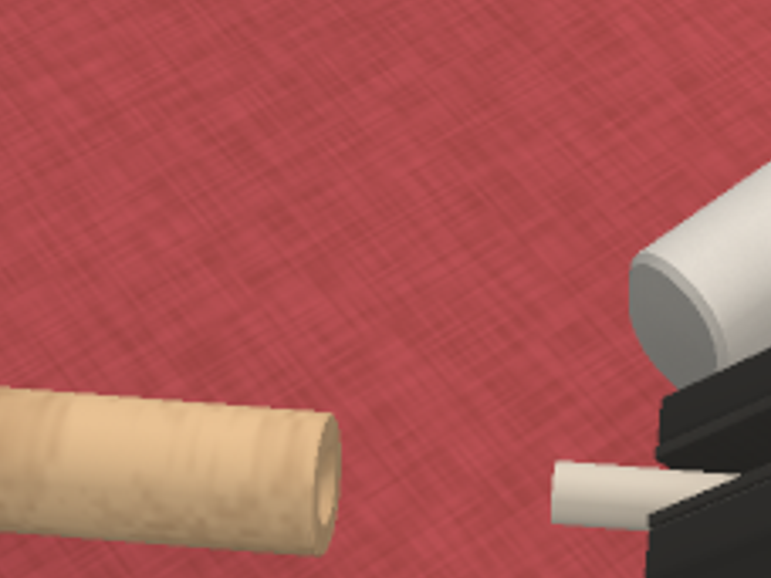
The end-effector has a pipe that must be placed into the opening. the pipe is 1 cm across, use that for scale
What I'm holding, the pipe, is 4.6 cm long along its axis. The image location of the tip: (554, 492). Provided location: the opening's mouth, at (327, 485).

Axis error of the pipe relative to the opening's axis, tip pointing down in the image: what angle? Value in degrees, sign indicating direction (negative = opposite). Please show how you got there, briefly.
Tip at (554, 492)
10 mm back along its center line: (617, 497)
If it were straight, that would be at (617, 497)
The difference has a component of 0.0 px up in the image
At about 6.31 px/mm, that's 0.0 / 6.31 = 0.0 mm
Its back end leans asin(0.0 / 10) = 0° that way
Answer: 0

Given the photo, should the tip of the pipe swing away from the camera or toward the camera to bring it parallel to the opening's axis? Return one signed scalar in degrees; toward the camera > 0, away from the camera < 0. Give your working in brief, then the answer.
If it were straight, the pipe would be seen about 86° from end-on
It's seen about 86° from end-on
Its back end leans 86 - 86 = 0°
Answer: 0

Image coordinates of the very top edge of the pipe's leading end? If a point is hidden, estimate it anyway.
(556, 461)

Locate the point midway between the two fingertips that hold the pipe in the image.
(677, 504)

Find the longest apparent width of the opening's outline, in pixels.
66

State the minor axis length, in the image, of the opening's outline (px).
13

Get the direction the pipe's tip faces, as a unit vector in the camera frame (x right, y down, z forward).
[-1.00, -0.08, 0.02]

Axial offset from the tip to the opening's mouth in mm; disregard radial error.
36.6 mm

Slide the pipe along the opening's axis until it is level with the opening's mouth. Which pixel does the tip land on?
(325, 474)
